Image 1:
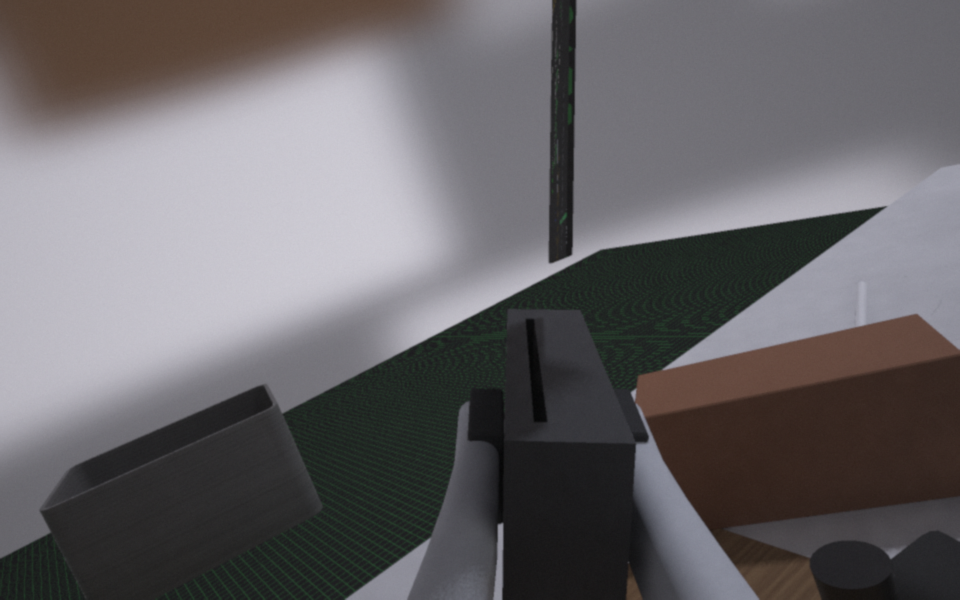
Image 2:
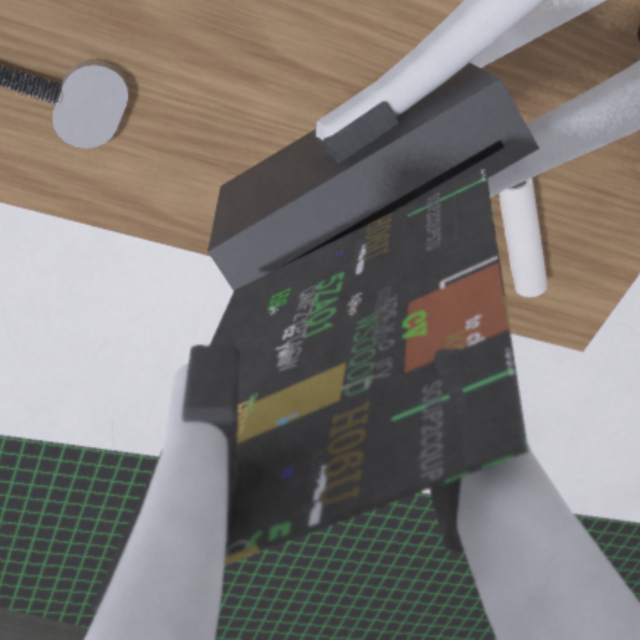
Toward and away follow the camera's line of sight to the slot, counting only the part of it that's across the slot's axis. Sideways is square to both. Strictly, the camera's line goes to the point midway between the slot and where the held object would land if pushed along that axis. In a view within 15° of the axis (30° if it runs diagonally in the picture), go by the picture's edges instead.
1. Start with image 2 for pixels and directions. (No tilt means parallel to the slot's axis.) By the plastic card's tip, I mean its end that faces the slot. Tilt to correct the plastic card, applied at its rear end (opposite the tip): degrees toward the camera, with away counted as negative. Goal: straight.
2°
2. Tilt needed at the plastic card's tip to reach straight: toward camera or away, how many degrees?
Away, 2°
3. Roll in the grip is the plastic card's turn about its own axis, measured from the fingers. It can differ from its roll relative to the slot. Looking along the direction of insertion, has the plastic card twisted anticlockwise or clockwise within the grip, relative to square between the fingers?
anticlockwise
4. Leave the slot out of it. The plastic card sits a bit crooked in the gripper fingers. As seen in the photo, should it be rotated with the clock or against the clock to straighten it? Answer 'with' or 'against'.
with
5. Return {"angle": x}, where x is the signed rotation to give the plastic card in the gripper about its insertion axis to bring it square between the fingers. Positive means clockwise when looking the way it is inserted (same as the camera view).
{"angle": 32}
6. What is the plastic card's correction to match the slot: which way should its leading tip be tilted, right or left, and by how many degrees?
Left, 11 degrees
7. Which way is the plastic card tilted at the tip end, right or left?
Right
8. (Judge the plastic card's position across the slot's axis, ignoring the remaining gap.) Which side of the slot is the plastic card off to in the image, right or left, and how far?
Left, 7 mm
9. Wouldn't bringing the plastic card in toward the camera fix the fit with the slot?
No
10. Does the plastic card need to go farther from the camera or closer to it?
Farther from the camera, by 3 mm.
